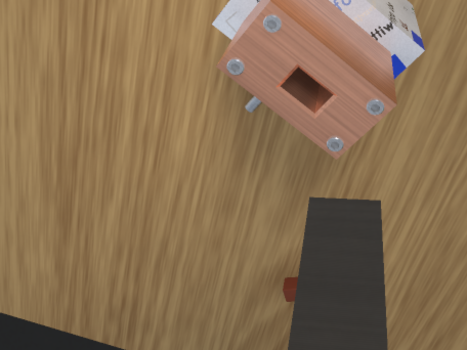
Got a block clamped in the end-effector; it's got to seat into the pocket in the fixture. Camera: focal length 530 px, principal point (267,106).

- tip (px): (344,214)
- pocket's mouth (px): (306,92)
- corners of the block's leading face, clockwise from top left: (309,196), (380,199), (379,232), (310,228)
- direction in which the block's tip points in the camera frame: [0.16, -0.47, 0.87]
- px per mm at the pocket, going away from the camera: 2.4
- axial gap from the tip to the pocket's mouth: 80.1 mm
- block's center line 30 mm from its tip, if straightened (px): (339,325)
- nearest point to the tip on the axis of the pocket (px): (274,242)
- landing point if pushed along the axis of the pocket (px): (351,69)

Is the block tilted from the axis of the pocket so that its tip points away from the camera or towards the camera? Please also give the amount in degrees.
0°

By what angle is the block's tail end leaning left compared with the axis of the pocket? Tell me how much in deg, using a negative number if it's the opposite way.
0

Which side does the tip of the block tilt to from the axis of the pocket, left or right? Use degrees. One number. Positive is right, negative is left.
0

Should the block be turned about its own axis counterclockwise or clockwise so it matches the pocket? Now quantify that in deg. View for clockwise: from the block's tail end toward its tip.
clockwise, 42°

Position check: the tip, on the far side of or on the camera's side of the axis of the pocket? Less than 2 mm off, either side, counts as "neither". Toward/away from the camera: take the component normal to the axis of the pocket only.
camera's side
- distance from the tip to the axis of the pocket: 18.7 mm
